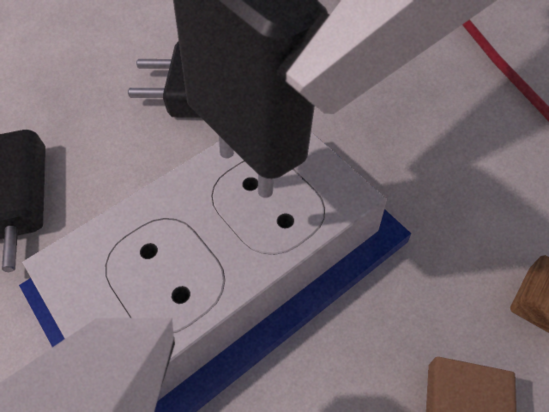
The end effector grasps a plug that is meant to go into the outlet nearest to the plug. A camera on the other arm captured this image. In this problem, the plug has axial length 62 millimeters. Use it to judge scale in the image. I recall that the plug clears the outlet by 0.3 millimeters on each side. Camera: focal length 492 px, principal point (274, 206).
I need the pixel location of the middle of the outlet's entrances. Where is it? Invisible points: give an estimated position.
(267, 201)
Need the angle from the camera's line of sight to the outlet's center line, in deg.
33
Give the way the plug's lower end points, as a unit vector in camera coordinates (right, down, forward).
[-0.04, 0.58, 0.81]
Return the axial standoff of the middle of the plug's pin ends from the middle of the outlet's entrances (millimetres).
18.1
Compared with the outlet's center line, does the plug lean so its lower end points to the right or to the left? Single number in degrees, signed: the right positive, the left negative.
-5
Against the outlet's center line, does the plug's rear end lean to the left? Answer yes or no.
no
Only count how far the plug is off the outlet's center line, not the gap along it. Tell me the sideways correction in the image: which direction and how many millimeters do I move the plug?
Right, 5.7 mm
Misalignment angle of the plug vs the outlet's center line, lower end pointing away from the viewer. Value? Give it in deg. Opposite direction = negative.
-3
